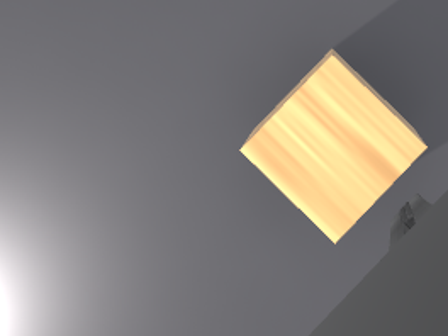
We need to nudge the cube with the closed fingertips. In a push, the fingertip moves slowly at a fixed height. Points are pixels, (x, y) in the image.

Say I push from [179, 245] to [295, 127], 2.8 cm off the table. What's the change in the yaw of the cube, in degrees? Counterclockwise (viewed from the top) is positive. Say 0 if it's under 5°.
-24
